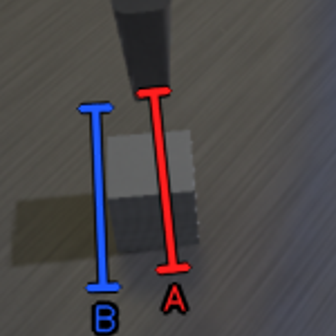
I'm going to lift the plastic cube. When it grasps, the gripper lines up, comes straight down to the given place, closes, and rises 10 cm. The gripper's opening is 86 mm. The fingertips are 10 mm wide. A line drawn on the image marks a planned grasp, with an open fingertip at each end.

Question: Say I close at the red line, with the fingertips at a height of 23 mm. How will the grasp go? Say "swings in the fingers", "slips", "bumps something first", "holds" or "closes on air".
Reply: holds
